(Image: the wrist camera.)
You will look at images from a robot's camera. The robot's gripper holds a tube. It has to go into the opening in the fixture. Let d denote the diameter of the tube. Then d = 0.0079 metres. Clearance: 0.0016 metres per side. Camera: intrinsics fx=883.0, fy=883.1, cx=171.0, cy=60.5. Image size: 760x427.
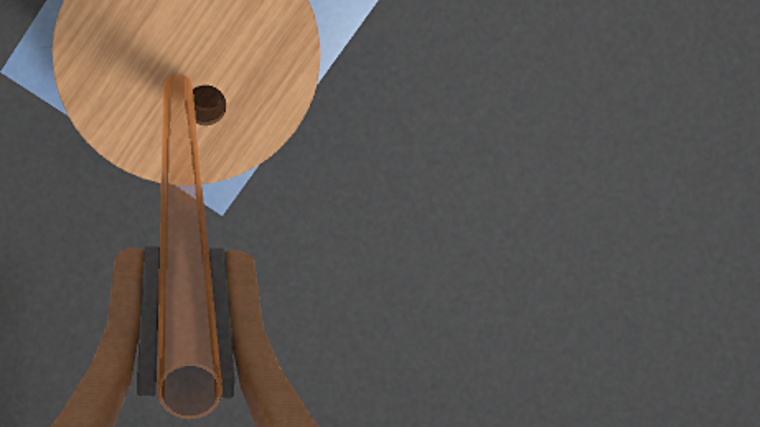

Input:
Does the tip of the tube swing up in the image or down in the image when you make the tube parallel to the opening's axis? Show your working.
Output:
Tip at (177,88)
50 mm back along its center line: (180,156)
If it were straight, that would be at (173,141)
The difference has a component of 14.5 px down in the image
At about 4.64 px/mm, that's 14.5 / 4.64 = 3.1 mm
Its back end leans asin(3.1 / 50) = 4° that way, so its tip points up in the image
Answer: Down
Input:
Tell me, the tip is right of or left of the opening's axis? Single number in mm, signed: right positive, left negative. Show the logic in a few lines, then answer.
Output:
Tip at (177,88), opening at (205,105)
Gap along the axis ≈ 1.5 mm
Pushed straight in, it lands at (177,86)
Its miss has a component of 27.8 px left
Scale that way ≈ 3.78 px/mm
Offset = 27.8 / 3.78 = 7.4 mm
Answer: -7.4
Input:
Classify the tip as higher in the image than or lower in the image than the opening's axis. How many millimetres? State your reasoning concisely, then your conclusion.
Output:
Tip at (177,88), opening at (205,105)
Gap along the axis ≈ 1.5 mm
Pushed straight in, it lands at (177,86)
Its miss has a component of 18.5 px up in the image
Scale that way ≈ 3.68 px/mm
Offset = 18.5 / 3.68 = 5.0 mm
Answer: 5.0 mm higher
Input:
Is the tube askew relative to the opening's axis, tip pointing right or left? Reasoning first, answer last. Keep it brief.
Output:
Tip at (177,88)
50 mm back along its center line: (180,156)
If it were straight, that would be at (173,141)
The difference has a component of 7.3 px right
At about 4.82 px/mm, that's 7.3 / 4.82 = 1.5 mm
Its back end leans asin(1.5 / 50) = 2° that way, so its tip points left
Answer: Left
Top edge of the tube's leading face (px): (177,73)
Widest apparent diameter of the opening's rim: 42 px
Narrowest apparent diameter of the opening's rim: 41 px
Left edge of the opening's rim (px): (184,105)
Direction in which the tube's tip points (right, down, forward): [0.00, -0.25, 0.97]
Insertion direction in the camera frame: [0.03, -0.19, 0.98]
